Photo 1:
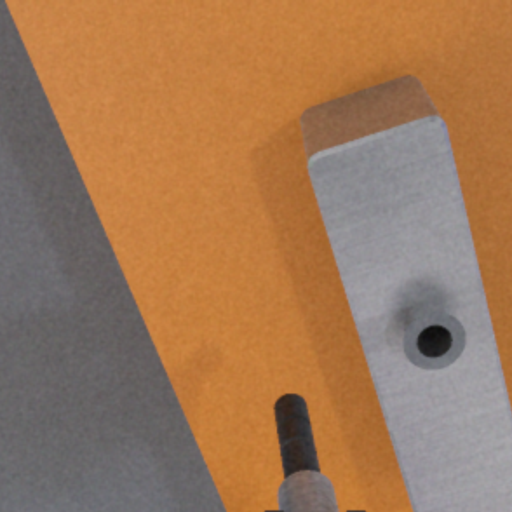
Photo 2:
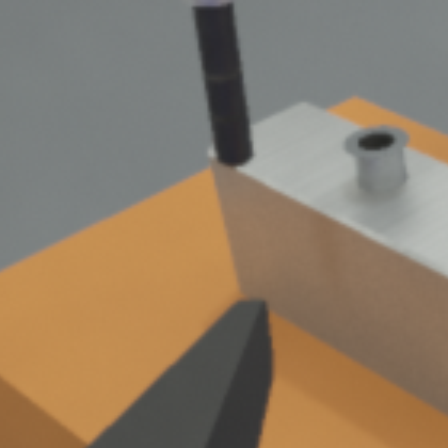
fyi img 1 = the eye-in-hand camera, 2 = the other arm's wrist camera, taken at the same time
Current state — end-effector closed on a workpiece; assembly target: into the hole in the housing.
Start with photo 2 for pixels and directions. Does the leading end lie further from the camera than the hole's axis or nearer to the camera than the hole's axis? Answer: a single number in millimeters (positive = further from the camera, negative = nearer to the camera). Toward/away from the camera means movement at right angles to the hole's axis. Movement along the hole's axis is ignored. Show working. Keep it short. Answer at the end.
Photo 2: leading end at [235, 161], hole at [376, 141]
Photo 1: leading end at [290, 405], hole at [434, 341]
Let g be the gap along the axis, d the offset away from photo 2's camera, and s the offset to the right in photo 2
s ≈ -24.9 mm
In photo 2 it looks 0.1 mm out along the axis: 0.88 g + 0.47 d + 0.02 s = 0.1
In photo 1 it looks 2.2 mm out along the axis: 0.45 g - 0.71 d + 0.54 s = 2.2
Solving: g = 9.3 mm, d = -16.1 mm
Answer: -16.1

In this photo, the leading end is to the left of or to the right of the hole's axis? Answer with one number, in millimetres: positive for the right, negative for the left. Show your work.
Leading end at [235, 161], hole at [376, 141]
Gap along the axis ≈ 9.4 mm
Pushed straight in, it lands at [246, 207]
Its miss has a component of 140.2 px to the left
Scale that way ≈ 5.62 px/mm
Offset = 140.2 / 5.62 = 24.9 mm
Answer: -24.9

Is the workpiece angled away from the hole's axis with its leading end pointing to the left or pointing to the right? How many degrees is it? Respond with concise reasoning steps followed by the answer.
Leading end at [235, 161]
20 mm back along its center line: [219, 53]
If it were straight, that would be at [212, 53]
The difference has a component of 7.4 px to the right
At about 6.27 px/mm, that's 7.4 / 6.27 = 1.2 mm
Its back end leans asin(1.2 / 20) = 3° that way, so its leading end points to the left
Answer: left, 3°

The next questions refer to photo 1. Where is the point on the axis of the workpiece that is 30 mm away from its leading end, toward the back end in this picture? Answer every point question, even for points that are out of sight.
[305, 494]

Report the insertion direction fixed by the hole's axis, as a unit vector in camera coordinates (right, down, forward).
[-0.05, -0.56, 0.83]

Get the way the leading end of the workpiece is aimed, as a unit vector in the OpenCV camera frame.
[-0.11, -0.57, 0.81]

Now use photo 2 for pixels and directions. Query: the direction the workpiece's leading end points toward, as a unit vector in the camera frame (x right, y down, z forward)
[0.01, 0.83, 0.56]

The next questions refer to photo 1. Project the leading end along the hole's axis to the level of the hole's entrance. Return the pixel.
[288, 382]

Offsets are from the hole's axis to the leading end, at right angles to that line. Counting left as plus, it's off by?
29.6 mm

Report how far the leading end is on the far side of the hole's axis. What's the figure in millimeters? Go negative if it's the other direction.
2.4

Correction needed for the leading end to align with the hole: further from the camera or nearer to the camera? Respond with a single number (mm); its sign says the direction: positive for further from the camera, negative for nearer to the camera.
-2.4
